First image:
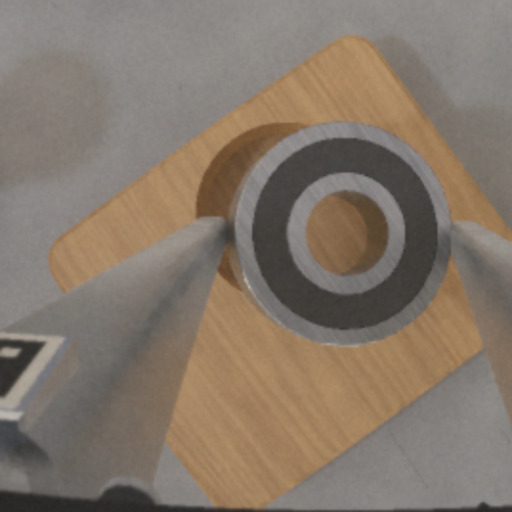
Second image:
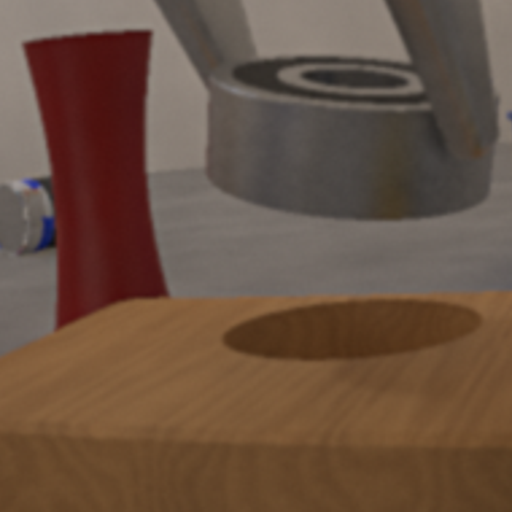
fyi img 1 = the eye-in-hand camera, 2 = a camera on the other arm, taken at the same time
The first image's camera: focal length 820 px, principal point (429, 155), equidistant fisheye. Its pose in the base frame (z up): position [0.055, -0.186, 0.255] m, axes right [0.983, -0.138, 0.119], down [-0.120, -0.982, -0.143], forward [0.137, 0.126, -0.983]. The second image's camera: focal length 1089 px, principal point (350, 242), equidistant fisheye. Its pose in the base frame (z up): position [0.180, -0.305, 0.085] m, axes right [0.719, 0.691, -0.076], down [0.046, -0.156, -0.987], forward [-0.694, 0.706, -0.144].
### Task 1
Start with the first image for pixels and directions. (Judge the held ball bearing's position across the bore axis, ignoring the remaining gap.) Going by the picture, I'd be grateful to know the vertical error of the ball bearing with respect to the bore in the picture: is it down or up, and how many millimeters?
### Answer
Down, 7.3 mm

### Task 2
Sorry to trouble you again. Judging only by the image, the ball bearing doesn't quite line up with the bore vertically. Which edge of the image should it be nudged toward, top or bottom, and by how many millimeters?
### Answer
Top, 7.3 mm

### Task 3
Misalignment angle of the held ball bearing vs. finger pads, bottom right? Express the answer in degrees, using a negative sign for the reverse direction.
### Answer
-13

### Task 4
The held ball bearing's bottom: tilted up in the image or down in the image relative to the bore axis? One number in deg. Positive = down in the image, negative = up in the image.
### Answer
0

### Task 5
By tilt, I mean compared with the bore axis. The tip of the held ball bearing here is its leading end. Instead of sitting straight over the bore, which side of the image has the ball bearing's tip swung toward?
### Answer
Left

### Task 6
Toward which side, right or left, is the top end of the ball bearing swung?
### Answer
right
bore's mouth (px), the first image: (284, 212)
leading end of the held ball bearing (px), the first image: (329, 235)
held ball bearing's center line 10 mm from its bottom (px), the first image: (340, 234)
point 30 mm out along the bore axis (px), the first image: (277, 201)
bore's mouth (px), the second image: (352, 326)
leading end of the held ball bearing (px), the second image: (348, 176)
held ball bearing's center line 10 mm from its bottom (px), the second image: (352, 116)
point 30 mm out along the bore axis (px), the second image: (339, 160)
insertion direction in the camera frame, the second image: [0.08, 0.99, 0.14]
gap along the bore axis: 28.3 mm
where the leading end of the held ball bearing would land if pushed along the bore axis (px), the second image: (361, 343)
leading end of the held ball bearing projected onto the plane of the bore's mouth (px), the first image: (329, 240)
